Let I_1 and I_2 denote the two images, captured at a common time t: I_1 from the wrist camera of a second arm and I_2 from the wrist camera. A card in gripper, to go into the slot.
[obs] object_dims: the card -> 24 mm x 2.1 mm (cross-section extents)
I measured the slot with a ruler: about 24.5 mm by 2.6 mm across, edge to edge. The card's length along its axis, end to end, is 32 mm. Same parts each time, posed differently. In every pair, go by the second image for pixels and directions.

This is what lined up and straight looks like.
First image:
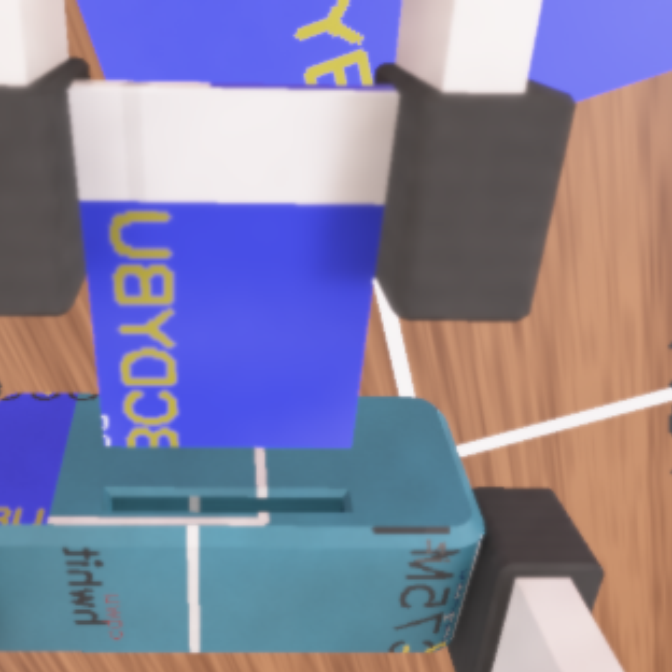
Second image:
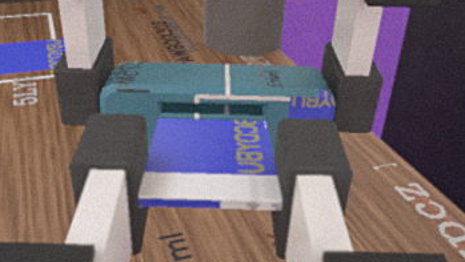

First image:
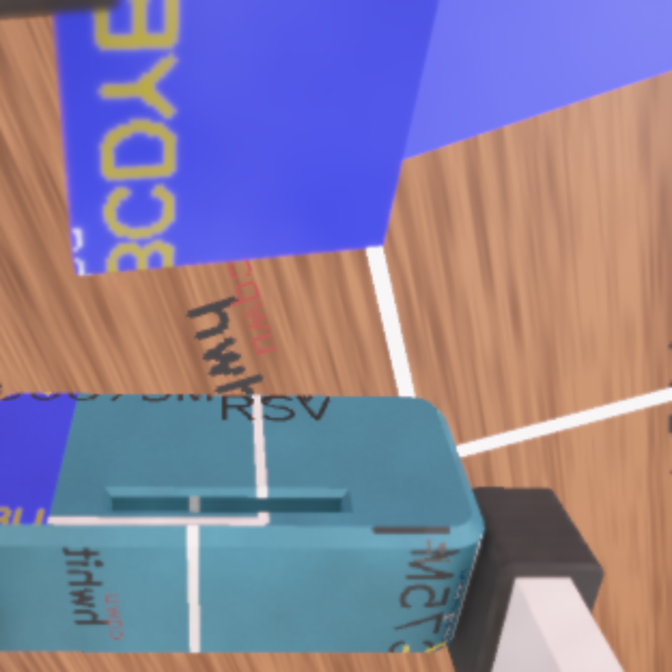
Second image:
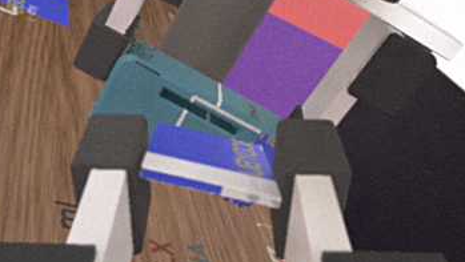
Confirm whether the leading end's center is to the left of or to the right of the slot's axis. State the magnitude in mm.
Right, 2.6 mm

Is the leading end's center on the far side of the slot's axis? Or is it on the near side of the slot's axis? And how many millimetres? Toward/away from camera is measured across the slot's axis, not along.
Near side, 5.1 mm

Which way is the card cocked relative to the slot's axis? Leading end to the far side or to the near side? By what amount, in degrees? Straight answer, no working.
Far side, 8.3°
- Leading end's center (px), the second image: (208, 137)

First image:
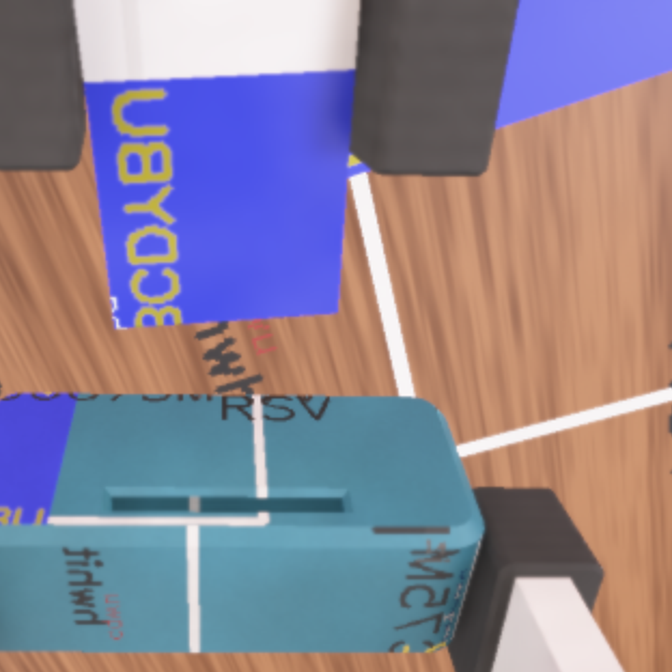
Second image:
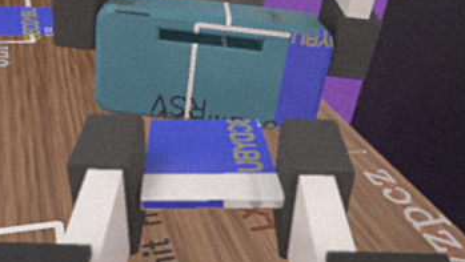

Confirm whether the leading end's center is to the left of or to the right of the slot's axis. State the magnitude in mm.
Left, 2.2 mm

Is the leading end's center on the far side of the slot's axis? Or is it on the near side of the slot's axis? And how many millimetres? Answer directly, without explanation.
Far side, 15.1 mm

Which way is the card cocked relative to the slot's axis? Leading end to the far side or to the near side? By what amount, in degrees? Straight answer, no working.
Near side, 0.1°
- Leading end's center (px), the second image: (204, 123)

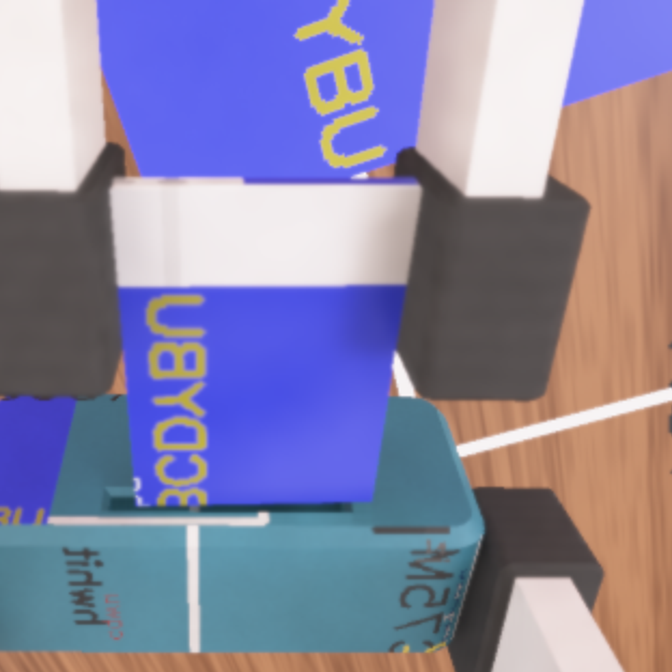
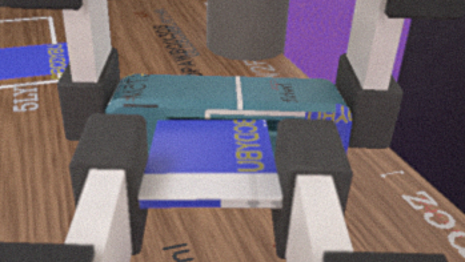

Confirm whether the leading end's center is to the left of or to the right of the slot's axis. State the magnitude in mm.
Left, 2.7 mm

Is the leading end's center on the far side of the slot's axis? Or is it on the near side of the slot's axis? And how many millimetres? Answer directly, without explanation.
Near side, 0.9 mm

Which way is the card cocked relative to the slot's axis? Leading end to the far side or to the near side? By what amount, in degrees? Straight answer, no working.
Far side, 0.3°
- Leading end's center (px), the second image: (211, 124)

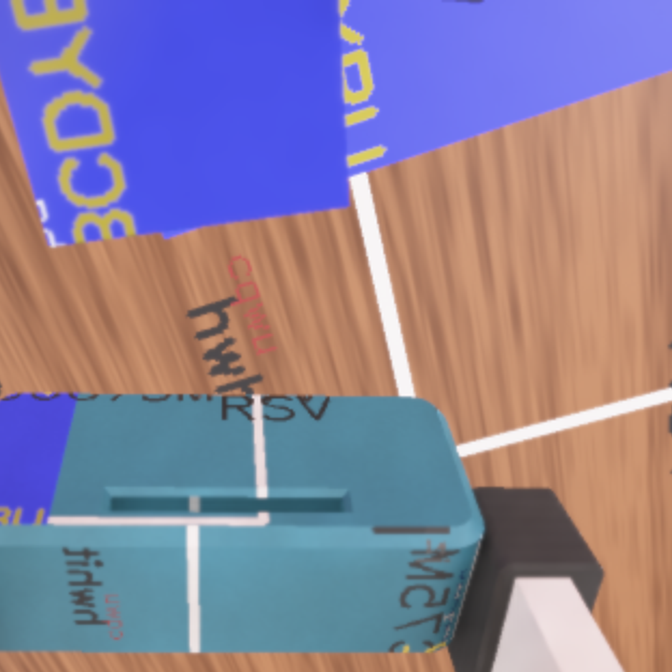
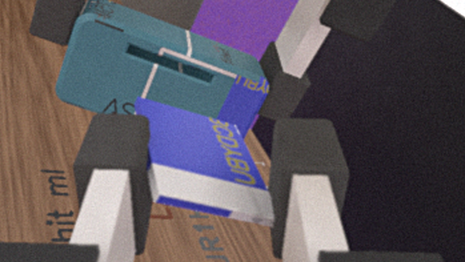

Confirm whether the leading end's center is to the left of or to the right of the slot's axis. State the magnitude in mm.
Right, 3.0 mm

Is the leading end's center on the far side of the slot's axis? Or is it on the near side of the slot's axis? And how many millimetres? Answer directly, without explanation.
Far side, 0.1 mm

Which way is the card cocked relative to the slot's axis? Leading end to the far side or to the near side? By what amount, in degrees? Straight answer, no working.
Near side, 4.9°
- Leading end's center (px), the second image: (186, 114)

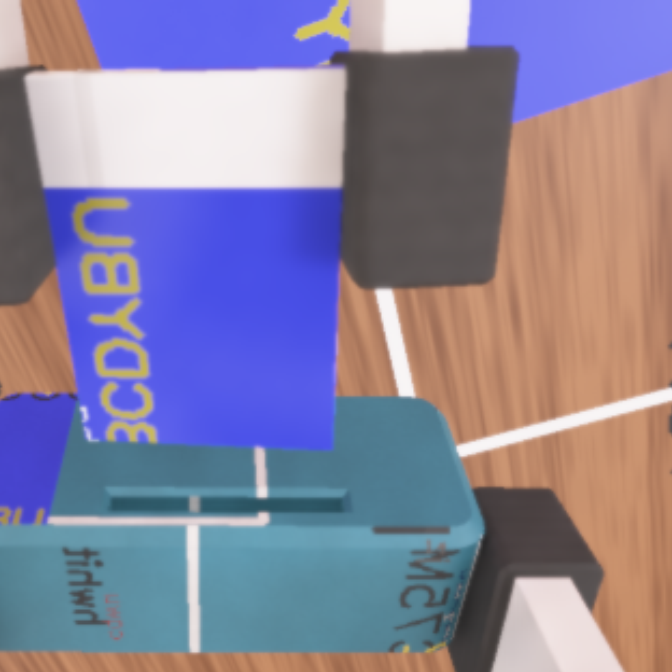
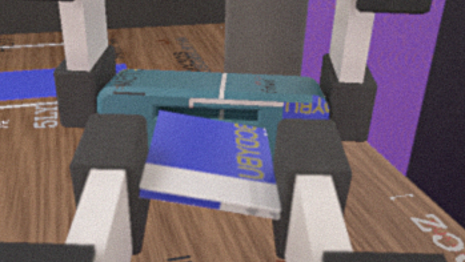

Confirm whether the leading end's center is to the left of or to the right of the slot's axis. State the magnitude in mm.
Right, 1.8 mm

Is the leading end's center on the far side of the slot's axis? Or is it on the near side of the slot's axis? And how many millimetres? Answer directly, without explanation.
Near side, 1.2 mm

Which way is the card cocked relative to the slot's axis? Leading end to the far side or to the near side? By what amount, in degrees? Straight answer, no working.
Near side, 3.5°
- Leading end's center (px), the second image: (212, 123)
